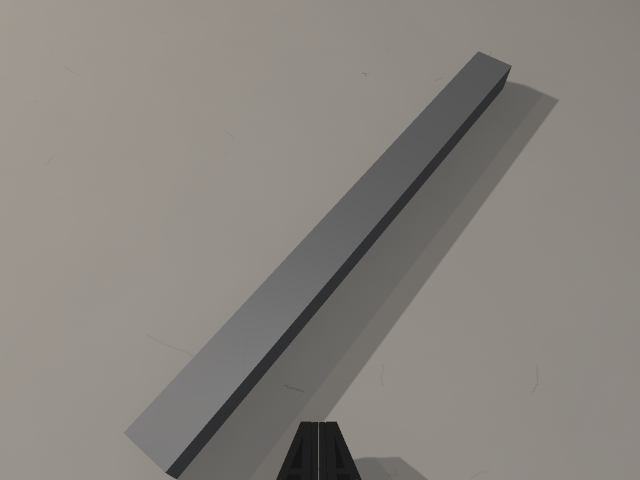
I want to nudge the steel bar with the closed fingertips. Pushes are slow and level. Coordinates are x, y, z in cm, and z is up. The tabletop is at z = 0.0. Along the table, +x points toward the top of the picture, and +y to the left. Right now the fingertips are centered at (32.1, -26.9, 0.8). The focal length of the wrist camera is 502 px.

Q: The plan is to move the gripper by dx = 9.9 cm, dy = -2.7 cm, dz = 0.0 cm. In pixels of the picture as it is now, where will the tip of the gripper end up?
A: (377, 213)

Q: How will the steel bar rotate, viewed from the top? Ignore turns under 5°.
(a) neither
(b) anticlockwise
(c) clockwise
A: a
